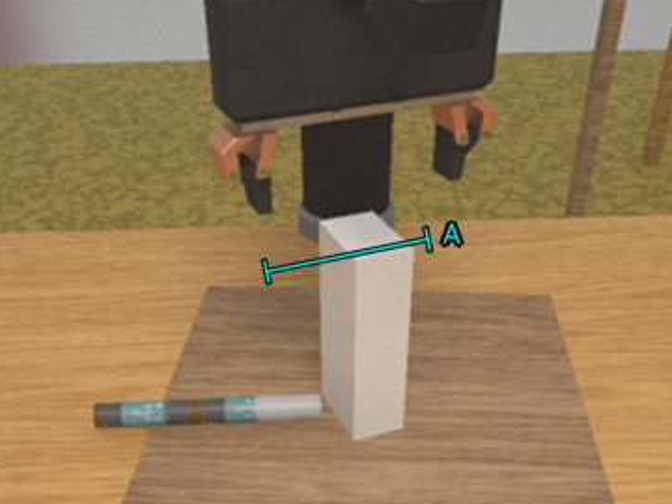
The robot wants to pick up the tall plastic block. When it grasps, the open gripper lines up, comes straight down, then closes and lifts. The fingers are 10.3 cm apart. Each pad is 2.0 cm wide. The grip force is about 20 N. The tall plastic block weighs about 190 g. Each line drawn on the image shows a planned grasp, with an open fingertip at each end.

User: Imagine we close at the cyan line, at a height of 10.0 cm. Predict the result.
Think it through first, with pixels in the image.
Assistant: Open fingertips: (266, 271) and (427, 239)
Way in: clear.
The fingers overlap it by 2.2 cm from their tips.
Width at the pads: 3.3 cm
Once gripped, the pads press on it head-on.
Weight: about 190 g
Center of mass: (362, 329), 2.2 cm horizontally from the middle of where it's gripped
The pads can hold that.
Answer: It's held firmly, and lifts cleanly.
